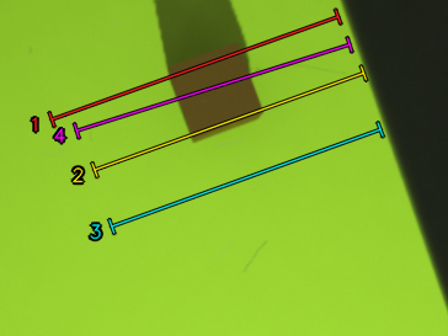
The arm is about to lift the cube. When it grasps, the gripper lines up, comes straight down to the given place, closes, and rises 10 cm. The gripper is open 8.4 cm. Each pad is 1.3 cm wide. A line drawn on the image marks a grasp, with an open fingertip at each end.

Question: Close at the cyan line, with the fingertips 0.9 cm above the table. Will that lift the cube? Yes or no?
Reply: No
